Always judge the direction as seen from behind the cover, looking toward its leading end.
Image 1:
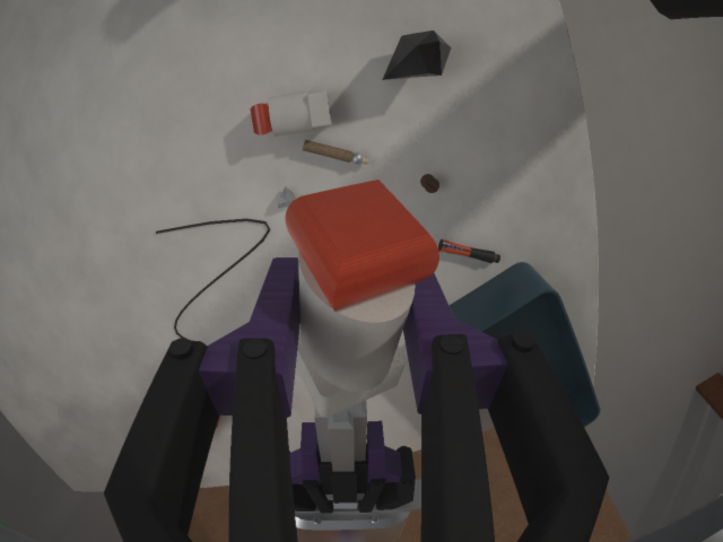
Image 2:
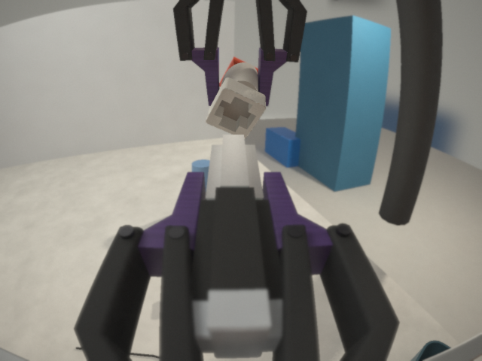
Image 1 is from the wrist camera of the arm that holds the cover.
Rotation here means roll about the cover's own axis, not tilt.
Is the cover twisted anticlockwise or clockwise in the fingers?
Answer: anticlockwise
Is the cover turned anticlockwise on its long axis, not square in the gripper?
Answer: yes
